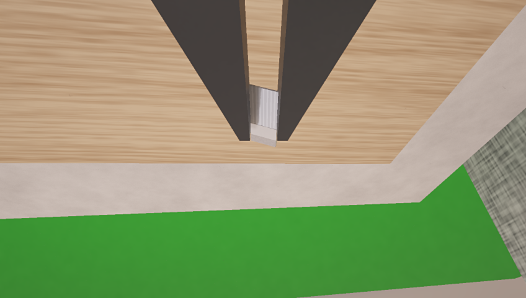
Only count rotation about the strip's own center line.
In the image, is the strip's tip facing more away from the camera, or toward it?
away

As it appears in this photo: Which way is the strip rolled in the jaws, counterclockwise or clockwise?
clockwise

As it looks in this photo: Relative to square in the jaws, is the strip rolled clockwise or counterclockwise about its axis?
clockwise

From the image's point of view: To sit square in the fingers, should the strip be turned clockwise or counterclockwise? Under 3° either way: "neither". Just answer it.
counterclockwise
